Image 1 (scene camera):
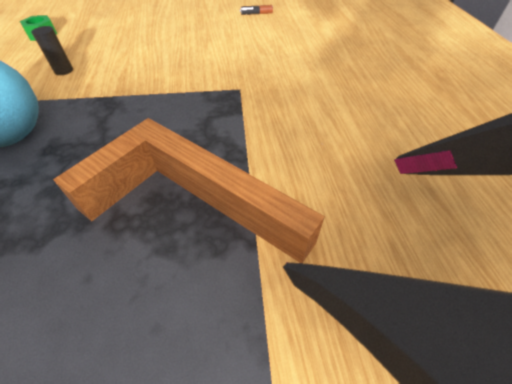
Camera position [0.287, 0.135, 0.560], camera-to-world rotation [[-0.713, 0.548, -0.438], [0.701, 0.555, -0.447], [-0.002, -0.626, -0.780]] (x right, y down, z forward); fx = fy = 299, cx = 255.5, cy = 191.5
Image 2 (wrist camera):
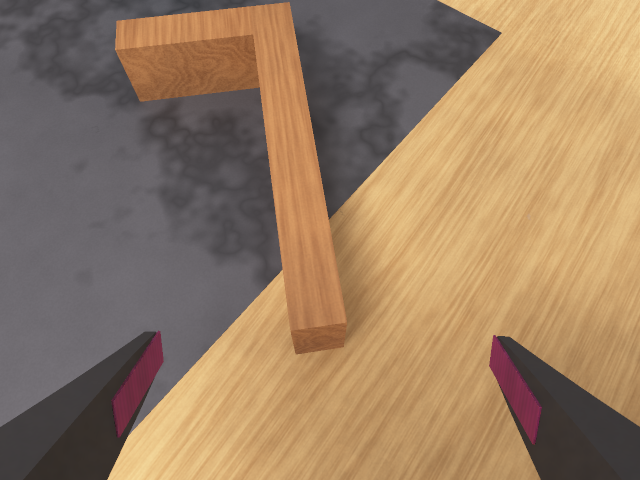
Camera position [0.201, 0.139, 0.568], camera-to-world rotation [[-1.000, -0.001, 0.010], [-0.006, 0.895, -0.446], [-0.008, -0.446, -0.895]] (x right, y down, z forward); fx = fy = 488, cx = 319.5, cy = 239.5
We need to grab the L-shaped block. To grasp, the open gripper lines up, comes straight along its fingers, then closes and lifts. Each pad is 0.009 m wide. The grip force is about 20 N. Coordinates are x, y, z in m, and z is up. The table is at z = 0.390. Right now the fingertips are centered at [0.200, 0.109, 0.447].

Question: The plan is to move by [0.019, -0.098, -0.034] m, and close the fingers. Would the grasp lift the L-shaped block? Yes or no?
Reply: Yes

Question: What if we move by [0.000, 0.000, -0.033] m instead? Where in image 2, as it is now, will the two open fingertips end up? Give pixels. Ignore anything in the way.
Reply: [193, 372] and [458, 376]
